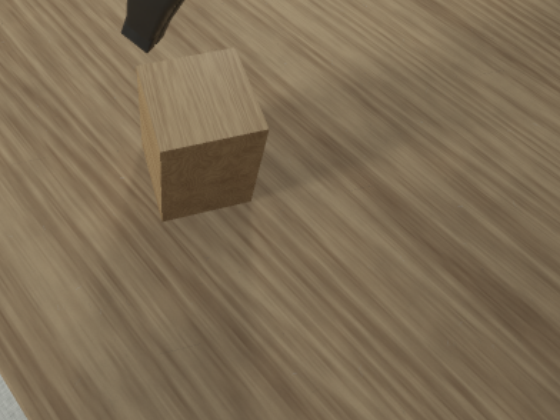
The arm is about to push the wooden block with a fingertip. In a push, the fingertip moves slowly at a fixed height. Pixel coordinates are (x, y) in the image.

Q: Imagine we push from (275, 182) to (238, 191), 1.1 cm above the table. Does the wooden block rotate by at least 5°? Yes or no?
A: Yes
